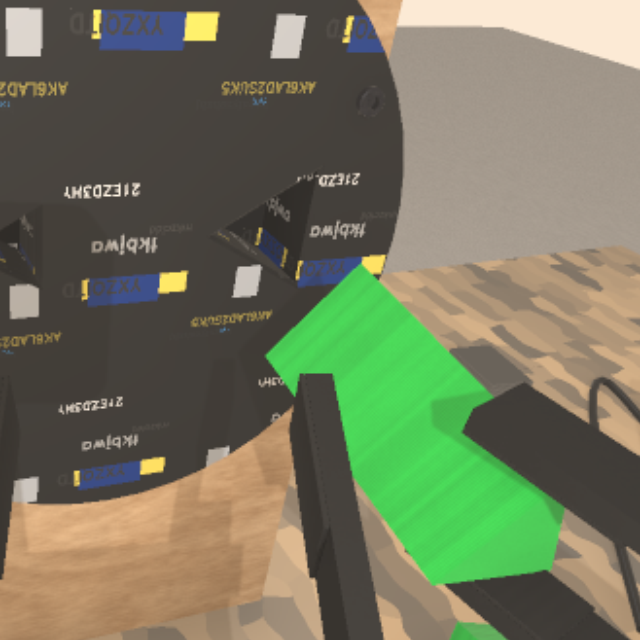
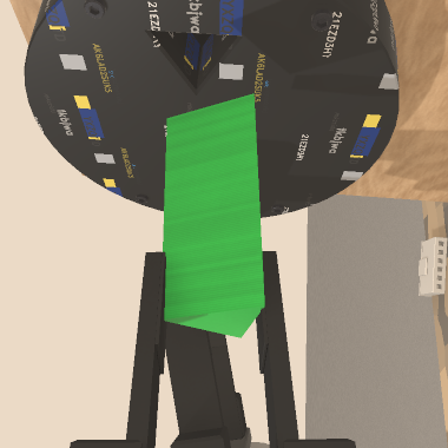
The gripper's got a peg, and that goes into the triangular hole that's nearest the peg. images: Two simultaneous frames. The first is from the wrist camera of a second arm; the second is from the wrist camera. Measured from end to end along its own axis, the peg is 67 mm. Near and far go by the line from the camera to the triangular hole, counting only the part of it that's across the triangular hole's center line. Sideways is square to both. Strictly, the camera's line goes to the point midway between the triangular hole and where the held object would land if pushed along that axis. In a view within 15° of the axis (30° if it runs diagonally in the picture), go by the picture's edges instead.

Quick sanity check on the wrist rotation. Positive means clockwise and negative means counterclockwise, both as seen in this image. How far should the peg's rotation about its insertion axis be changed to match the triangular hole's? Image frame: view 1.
21°

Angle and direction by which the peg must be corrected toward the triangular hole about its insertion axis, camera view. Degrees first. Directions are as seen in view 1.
21° clockwise

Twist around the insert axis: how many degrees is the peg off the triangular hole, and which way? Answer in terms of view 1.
21°, counterclockwise

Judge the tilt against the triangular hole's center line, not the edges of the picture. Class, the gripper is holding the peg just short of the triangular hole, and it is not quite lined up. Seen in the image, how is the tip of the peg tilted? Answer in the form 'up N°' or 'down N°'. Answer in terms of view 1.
up 4°

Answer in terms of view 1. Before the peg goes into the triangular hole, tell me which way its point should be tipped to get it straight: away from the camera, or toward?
Away

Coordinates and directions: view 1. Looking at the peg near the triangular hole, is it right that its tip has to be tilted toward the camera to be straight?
No

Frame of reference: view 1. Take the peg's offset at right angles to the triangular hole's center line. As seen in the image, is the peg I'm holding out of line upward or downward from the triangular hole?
downward

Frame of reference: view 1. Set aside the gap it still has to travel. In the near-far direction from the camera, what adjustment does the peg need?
Move it nearer the camera.

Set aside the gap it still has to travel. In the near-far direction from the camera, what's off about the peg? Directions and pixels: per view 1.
It's too far from the camera.
